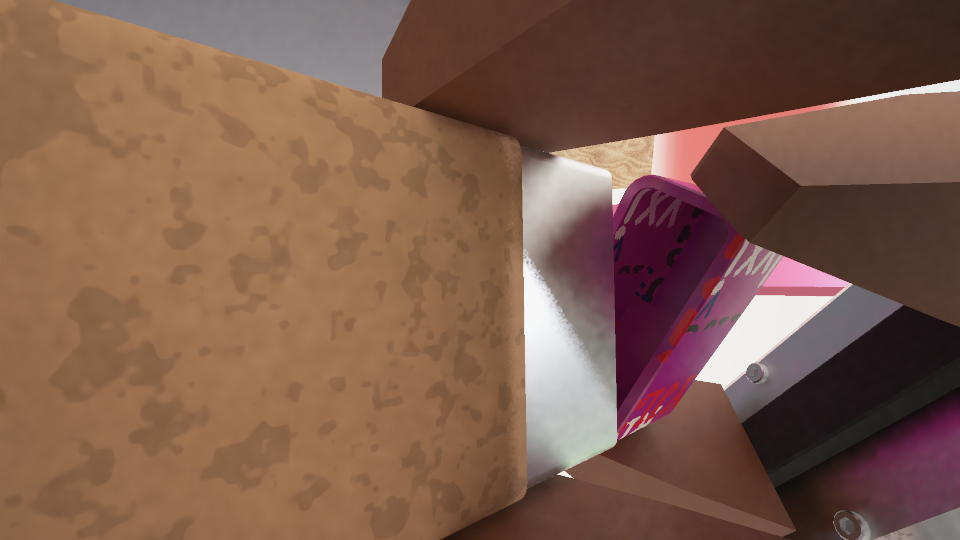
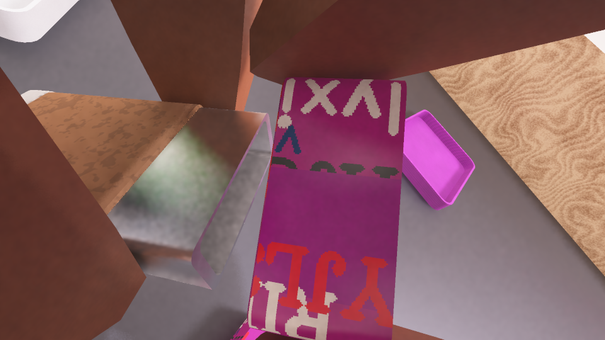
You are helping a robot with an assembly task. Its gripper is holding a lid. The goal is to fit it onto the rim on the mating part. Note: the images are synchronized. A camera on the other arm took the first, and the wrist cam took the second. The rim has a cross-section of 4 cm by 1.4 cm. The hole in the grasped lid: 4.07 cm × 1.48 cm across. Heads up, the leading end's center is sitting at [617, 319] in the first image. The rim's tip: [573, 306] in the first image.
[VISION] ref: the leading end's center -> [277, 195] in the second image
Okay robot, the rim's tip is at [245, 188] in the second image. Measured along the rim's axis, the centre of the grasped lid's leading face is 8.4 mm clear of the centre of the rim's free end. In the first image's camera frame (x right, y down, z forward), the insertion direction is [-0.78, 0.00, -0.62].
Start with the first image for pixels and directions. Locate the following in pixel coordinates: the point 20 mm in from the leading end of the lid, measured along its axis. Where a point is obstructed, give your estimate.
[676, 309]
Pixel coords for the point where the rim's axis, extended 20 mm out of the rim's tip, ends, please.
[640, 300]
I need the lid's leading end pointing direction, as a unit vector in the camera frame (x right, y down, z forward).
[-0.79, 0.03, -0.61]
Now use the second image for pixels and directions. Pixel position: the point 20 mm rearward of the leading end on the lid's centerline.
[382, 208]
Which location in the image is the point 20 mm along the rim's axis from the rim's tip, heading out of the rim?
[337, 201]
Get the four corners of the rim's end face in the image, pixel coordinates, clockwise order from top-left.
[268, 109], [274, 151], [214, 292], [187, 260]
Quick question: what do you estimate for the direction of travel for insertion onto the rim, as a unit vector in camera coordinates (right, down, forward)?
[-0.97, -0.13, 0.19]
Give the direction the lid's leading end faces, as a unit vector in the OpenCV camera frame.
[-0.98, -0.10, 0.18]
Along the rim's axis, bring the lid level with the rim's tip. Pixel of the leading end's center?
[238, 189]
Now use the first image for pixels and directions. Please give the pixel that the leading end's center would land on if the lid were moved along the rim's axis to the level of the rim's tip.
[586, 323]
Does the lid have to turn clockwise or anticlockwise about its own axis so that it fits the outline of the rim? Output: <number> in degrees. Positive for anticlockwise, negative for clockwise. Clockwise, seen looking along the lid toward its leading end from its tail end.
-32
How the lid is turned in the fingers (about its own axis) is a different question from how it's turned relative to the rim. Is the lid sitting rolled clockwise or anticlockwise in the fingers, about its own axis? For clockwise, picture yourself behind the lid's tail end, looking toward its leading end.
Clockwise
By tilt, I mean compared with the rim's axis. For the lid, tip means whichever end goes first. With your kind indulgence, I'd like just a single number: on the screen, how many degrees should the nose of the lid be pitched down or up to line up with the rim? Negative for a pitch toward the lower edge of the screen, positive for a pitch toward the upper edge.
+2°
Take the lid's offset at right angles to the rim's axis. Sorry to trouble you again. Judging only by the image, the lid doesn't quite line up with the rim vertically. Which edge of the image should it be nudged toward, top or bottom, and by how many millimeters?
Top, 2.8 mm
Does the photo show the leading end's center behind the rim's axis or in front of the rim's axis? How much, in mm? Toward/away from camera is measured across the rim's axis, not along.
In front, 2.0 mm
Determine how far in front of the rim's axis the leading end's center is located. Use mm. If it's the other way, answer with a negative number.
2.0
